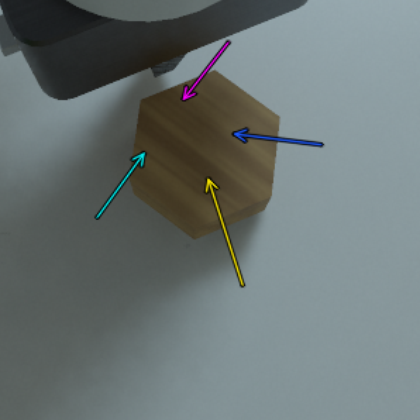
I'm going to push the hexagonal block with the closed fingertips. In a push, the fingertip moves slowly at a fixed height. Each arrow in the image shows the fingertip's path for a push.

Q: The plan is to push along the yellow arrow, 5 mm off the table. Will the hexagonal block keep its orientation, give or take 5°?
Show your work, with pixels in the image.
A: The push goes from (242, 285) to (208, 179).
In the image, it goes mostly up.
The center of mass is at (204, 156). Projected to the push's height, it's at (203, 162).
The push's line passes through the center of mass.
Pushing up, through the center of mass, slides it with almost no turn.
Answer: Yes.
